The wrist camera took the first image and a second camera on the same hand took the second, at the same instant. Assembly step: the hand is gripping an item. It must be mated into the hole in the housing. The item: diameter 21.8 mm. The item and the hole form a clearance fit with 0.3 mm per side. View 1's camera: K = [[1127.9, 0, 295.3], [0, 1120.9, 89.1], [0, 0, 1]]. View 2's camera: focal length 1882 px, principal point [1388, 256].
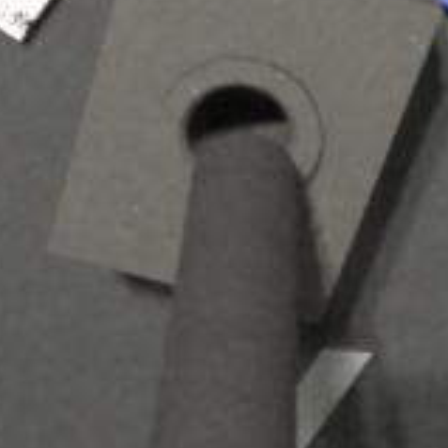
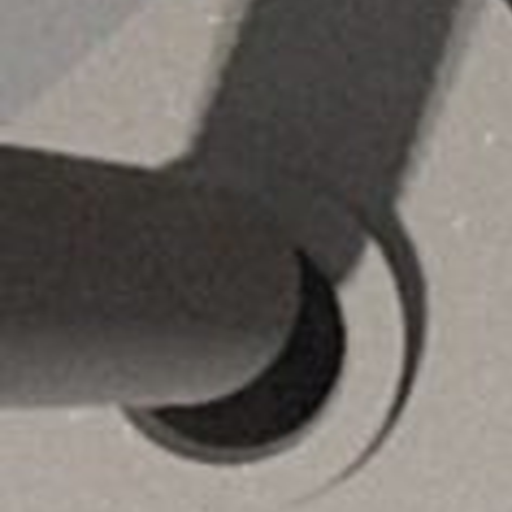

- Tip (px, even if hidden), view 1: [245, 172]
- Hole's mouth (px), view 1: [238, 137]
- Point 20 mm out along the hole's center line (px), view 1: [232, 182]
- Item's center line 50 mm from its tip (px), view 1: [232, 329]
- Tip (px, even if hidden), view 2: [194, 289]
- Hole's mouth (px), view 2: [226, 339]
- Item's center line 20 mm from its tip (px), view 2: [57, 280]
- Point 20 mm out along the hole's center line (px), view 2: [90, 351]
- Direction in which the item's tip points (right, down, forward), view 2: [-0.05, 0.06, 1.00]
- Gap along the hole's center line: 6.7 mm
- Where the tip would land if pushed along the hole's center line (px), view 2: [236, 287]
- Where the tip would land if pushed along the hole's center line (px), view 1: [246, 158]
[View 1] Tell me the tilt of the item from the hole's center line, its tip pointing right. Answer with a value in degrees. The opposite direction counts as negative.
-1
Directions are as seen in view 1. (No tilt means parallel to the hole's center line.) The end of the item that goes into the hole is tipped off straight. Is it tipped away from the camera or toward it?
toward
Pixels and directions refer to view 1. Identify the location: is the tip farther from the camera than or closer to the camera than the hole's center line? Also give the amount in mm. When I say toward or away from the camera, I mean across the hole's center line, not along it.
Farther, 4.7 mm
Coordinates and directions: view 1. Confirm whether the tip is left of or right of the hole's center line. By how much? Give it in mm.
Right, 2.3 mm
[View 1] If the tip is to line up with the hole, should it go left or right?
Left
